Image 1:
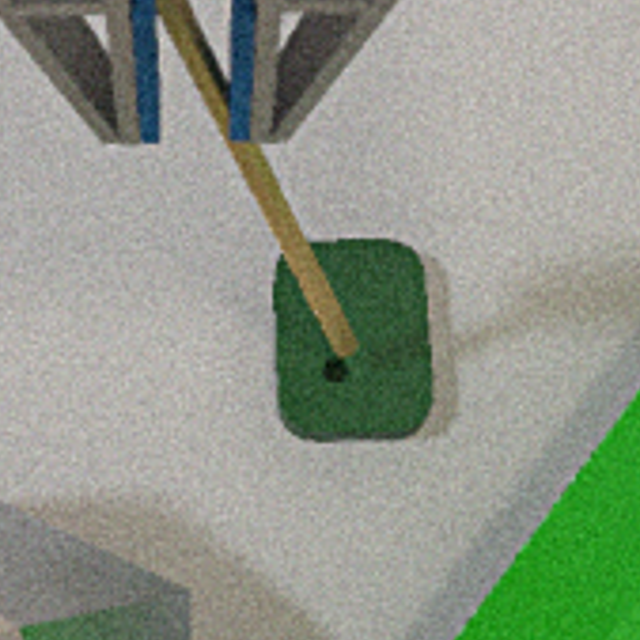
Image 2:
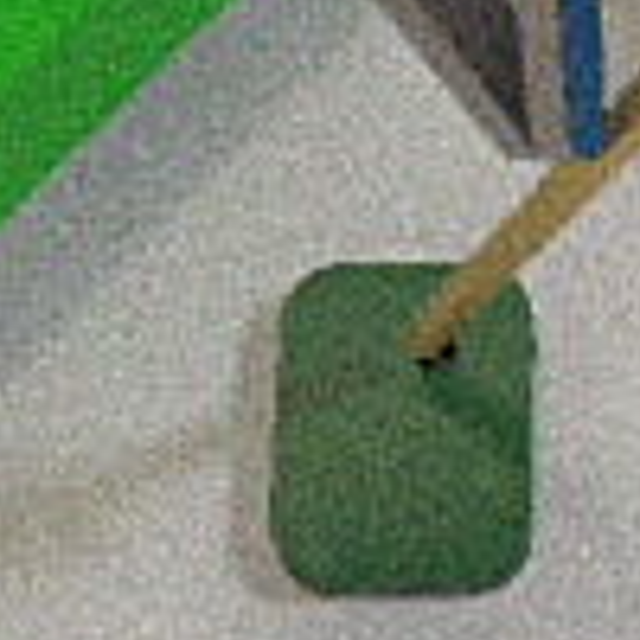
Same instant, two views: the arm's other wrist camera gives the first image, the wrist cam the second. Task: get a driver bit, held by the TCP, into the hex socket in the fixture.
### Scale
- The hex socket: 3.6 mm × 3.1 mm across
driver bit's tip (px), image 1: (345, 346)
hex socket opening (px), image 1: (335, 370)
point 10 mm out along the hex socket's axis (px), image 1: (341, 345)
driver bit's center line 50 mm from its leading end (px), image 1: (231, 122)
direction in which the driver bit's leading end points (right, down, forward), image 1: [0.28, 0.55, 0.79]
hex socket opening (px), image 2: (437, 355)
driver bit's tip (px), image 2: (418, 340)
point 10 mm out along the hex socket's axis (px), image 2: (426, 305)
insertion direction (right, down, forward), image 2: [-0.01, 0.45, 0.89]
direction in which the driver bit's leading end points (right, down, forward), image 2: [-0.29, 0.30, 0.91]
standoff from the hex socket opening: 5.9 mm
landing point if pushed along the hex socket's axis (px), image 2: (425, 369)
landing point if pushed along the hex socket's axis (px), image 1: (342, 361)

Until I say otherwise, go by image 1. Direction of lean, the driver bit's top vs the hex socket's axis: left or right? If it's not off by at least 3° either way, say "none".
left

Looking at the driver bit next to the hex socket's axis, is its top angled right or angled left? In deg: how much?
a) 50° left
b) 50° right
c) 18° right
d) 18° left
d

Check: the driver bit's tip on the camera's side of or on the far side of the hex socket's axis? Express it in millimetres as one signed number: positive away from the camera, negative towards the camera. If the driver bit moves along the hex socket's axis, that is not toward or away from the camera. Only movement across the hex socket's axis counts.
1.3

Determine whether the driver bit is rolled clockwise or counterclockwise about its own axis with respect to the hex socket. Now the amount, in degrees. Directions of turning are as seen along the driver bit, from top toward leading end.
Unclear from this view: probably between 31° clockwise and 5° counterclockwise. A closer look or another angle would help.

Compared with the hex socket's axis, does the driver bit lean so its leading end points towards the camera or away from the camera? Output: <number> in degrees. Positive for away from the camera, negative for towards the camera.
-4
